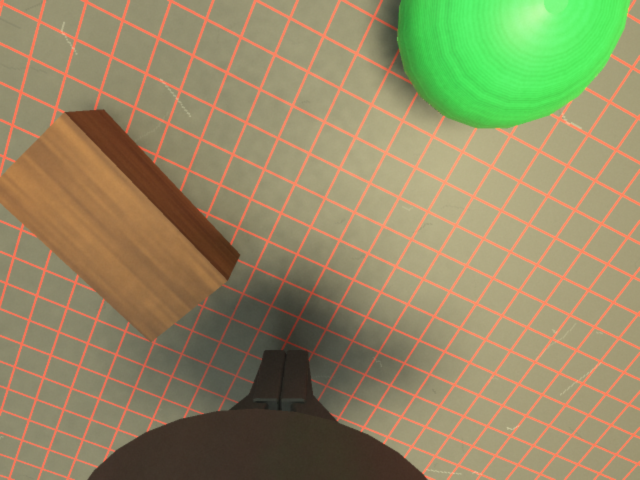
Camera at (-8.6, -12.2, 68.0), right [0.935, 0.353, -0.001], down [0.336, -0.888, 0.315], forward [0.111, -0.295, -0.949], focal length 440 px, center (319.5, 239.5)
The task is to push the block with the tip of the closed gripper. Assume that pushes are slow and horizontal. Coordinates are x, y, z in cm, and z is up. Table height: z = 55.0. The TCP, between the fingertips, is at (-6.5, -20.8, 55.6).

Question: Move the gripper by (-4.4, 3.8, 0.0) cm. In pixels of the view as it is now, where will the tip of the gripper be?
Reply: (188, 226)

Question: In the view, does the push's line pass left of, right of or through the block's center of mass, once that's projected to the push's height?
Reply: Right of it

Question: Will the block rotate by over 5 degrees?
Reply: Yes

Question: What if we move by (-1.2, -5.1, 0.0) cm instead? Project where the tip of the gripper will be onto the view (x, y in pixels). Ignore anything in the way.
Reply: (208, 477)

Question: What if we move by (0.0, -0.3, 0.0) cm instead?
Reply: (283, 380)
